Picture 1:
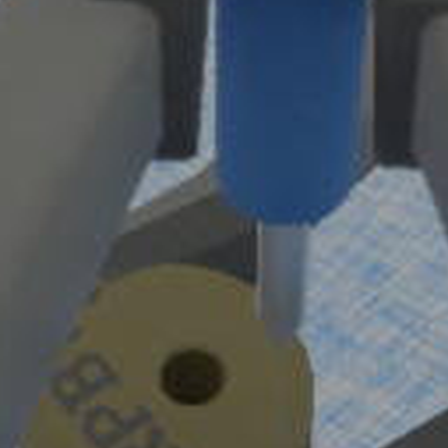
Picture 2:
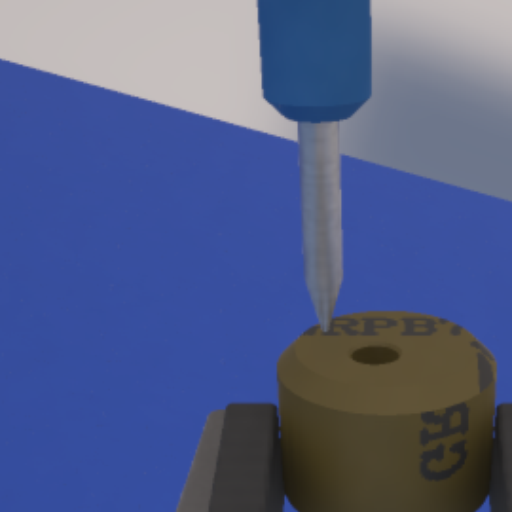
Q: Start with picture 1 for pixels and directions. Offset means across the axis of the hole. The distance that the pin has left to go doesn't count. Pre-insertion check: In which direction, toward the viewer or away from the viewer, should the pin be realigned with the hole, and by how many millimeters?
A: Away from the viewer, 1.0 mm
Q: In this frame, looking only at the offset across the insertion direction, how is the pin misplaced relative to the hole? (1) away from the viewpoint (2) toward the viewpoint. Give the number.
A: 2
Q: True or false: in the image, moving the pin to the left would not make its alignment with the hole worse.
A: True
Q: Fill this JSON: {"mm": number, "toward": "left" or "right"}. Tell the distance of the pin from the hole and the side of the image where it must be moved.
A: {"mm": 7.8, "toward": "left"}
